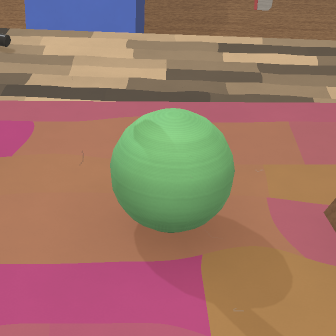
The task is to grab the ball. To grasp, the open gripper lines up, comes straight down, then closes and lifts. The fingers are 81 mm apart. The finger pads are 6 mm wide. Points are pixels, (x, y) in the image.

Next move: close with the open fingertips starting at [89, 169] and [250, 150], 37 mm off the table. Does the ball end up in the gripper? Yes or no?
Yes
